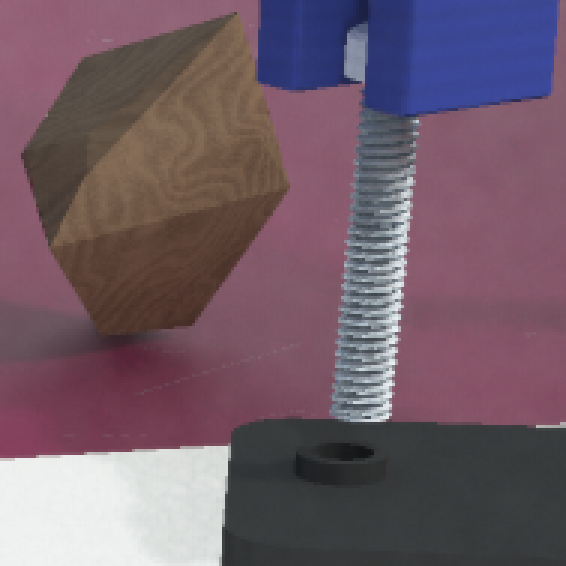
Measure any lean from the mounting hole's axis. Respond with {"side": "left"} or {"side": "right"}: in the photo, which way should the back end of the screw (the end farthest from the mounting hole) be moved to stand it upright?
{"side": "left"}
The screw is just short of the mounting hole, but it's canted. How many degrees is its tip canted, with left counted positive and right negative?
+2°
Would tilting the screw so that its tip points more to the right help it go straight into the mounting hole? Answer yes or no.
yes
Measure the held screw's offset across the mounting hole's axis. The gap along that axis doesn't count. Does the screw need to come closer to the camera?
No.
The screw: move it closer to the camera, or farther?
Farther
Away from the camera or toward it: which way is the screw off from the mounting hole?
toward
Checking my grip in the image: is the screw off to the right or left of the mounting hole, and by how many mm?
Right, 2.0 mm
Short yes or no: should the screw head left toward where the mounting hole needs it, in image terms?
Yes
